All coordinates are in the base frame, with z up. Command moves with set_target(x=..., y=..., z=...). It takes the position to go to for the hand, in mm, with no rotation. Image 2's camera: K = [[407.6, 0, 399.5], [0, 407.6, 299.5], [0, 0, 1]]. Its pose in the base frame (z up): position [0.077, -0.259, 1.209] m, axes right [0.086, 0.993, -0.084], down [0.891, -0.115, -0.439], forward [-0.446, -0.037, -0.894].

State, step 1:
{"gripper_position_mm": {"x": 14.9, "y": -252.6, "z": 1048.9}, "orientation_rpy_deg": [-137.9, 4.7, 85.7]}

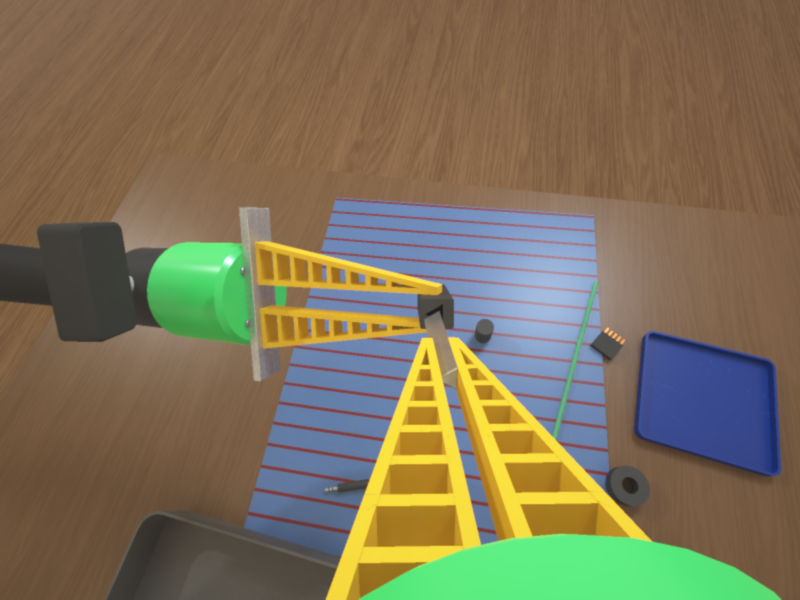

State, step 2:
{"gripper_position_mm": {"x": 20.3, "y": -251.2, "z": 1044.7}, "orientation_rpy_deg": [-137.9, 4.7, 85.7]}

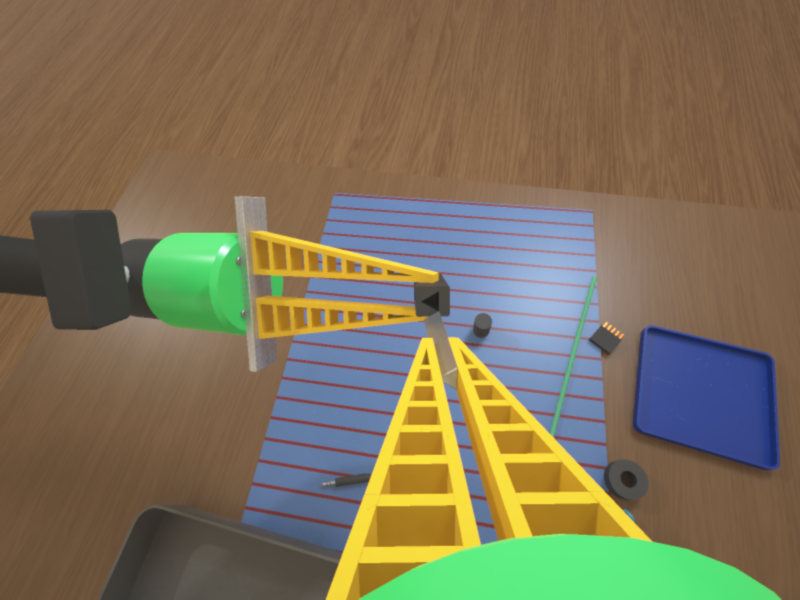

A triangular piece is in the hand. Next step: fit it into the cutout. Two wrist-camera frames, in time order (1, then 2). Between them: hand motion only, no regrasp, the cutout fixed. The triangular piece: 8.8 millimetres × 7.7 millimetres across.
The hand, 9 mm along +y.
set_target(x=20.3, y=-242.2, z=1044.7)
